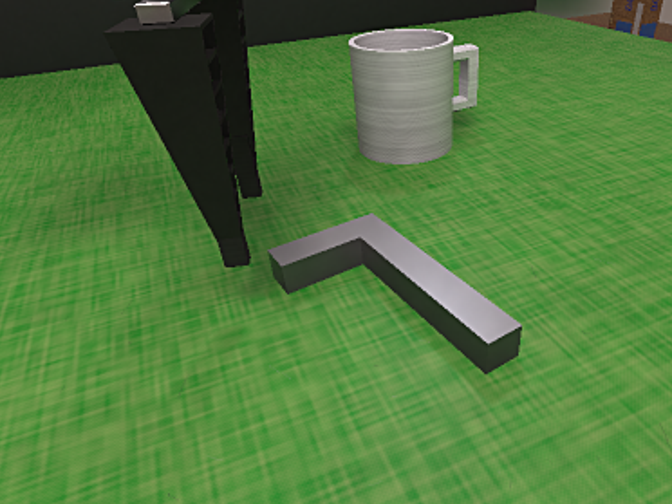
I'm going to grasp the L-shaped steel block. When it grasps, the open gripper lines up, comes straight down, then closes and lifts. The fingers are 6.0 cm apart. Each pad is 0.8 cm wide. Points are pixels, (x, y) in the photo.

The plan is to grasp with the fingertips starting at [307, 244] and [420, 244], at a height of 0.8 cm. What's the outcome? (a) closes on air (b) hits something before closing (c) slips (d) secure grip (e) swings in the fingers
c
